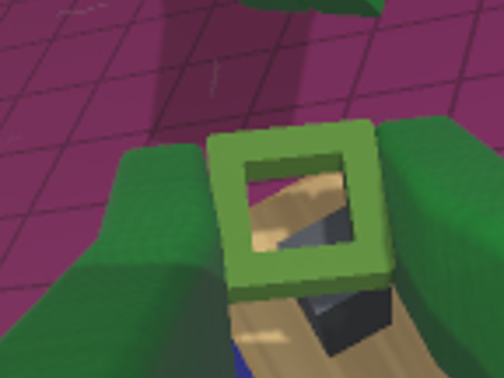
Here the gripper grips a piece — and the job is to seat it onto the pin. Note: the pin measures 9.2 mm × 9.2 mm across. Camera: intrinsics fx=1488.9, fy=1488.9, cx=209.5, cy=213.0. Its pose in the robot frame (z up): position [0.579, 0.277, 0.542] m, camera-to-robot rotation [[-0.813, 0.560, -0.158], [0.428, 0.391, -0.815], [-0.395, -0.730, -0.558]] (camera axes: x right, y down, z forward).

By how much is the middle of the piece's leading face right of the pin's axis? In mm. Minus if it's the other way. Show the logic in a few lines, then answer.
Leading end at (298, 220), pin at (333, 259)
Gap along the axis ≈ 13.7 mm
Pushed straight on, it lands at (306, 251)
Its miss has a component of 26.3 px left
Scale that way ≈ 9.15 px/mm
Offset = 26.3 / 9.15 = 2.9 mm
So: -2.9
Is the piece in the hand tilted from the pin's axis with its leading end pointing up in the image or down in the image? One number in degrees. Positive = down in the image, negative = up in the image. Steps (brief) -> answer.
Leading end at (298, 220)
10 mm back along its center line: (298, 175)
If it were straight, that would be at (291, 194)
The difference has a component of 19.7 px up in the image
At about 10.19 px/mm, that's 19.7 / 10.19 = 1.9 mm
Its back end leans asin(1.9 / 10) = 11° that way, so its leading end points down in the image
So: 11
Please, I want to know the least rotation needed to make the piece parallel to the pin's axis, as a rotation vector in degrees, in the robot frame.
[-7, 8, -6]
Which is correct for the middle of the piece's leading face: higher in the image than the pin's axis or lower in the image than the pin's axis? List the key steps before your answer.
Leading end at (298, 220), pin at (333, 259)
Gap along the axis ≈ 13.7 mm
Pushed straight on, it lands at (306, 251)
Its miss has a component of 8.5 px up in the image
Scale that way ≈ 8.91 px/mm
Offset = 8.5 / 8.91 = 1.0 mm
So: higher
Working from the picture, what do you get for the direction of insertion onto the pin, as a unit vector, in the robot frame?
[-0.11, -0.63, -0.77]
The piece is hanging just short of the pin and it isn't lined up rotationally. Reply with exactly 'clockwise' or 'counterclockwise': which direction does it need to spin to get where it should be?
counterclockwise
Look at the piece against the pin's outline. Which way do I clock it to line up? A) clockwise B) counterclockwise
B
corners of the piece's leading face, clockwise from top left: (207, 155), (370, 138), (393, 288), (222, 306)
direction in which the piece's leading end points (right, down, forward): [0.05, 0.43, 0.90]
